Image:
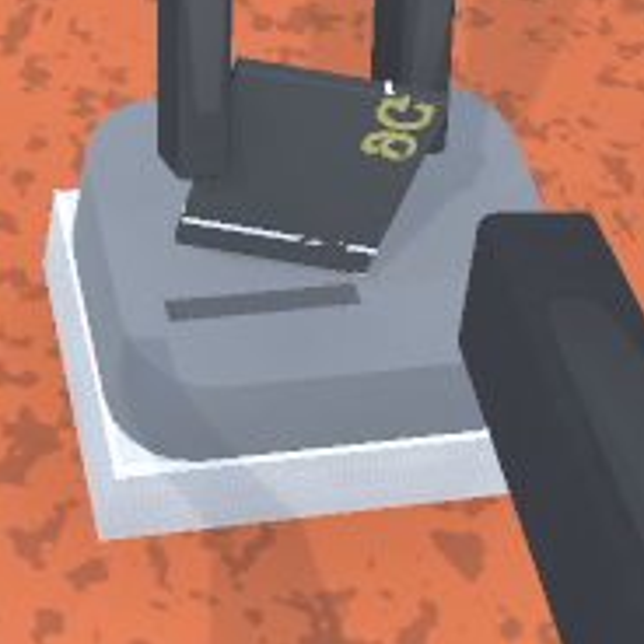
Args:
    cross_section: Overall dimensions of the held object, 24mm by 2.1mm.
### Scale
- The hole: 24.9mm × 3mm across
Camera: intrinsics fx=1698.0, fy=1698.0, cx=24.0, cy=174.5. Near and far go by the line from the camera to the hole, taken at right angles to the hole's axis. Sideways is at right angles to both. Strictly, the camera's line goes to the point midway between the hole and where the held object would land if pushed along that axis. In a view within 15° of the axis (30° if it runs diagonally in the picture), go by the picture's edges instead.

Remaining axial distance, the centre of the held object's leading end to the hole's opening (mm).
6.4 mm
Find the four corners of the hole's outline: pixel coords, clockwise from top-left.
[166, 298], [355, 281], [362, 301], [171, 319]
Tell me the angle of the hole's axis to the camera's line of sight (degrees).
35 deg
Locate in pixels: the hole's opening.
[264, 299]
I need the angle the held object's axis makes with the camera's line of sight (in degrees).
40 deg
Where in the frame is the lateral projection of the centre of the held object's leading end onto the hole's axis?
[274, 271]
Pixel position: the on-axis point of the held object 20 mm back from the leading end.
[314, 150]
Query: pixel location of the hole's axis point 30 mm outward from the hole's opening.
[315, 154]
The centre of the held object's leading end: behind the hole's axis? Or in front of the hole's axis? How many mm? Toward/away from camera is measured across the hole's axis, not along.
behind, 2.4 mm
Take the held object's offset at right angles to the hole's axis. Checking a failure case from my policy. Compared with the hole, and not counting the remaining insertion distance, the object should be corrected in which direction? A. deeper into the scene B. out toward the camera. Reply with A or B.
B
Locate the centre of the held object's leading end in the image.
[269, 253]
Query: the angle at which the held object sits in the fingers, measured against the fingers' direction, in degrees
31 deg
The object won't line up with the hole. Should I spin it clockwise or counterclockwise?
Spin it 15° counterclockwise.
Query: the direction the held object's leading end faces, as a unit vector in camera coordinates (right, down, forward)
[-0.14, 0.63, 0.76]
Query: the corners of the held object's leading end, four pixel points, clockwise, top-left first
[175, 231], [363, 262], [364, 276], [174, 244]
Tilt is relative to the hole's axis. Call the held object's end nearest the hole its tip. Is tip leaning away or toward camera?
toward
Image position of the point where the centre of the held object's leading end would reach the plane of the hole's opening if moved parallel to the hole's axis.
[260, 281]
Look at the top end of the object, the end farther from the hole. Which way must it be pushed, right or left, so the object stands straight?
Left
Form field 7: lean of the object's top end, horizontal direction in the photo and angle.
Right, 3°
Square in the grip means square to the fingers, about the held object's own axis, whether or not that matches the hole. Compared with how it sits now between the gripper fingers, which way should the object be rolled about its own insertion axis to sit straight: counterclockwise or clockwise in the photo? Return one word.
counterclockwise
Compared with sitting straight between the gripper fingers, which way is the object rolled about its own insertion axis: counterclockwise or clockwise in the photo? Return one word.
clockwise
